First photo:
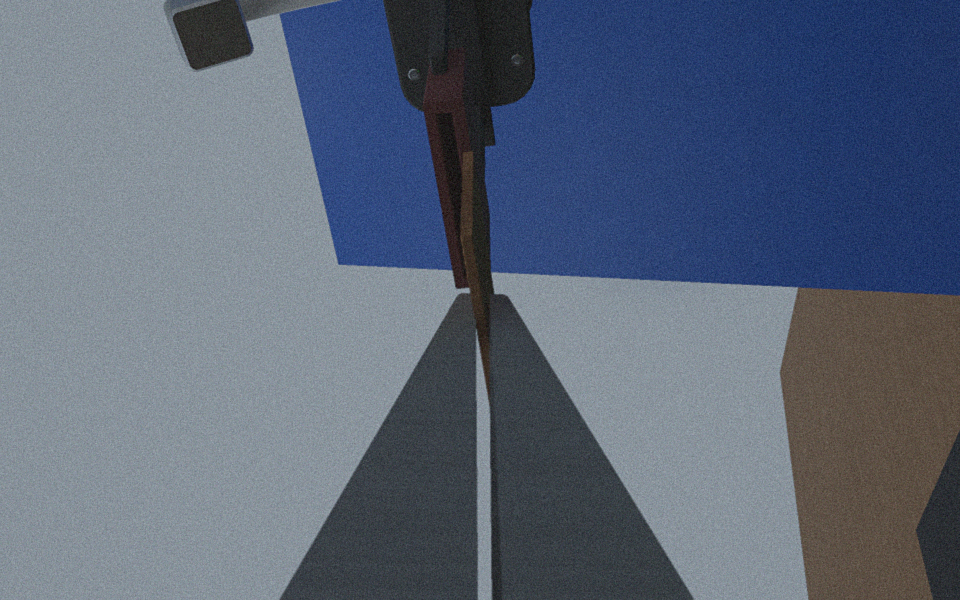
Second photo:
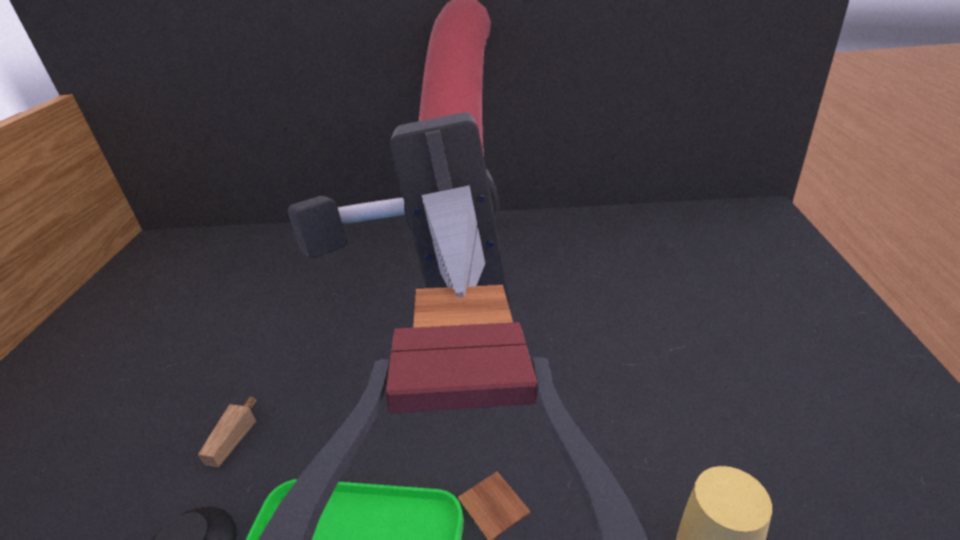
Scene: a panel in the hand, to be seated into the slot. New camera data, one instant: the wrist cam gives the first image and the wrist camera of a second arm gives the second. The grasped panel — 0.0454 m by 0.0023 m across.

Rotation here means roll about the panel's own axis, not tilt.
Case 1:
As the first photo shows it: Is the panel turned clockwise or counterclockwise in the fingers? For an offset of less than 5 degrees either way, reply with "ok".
Counterclockwise

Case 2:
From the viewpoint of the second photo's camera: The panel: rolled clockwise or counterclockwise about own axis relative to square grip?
Clockwise

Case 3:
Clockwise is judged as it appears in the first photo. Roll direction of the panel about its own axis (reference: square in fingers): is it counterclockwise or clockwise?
Counterclockwise

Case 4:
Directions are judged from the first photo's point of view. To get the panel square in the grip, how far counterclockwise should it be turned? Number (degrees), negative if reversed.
-10

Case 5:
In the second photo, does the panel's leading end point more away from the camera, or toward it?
Toward
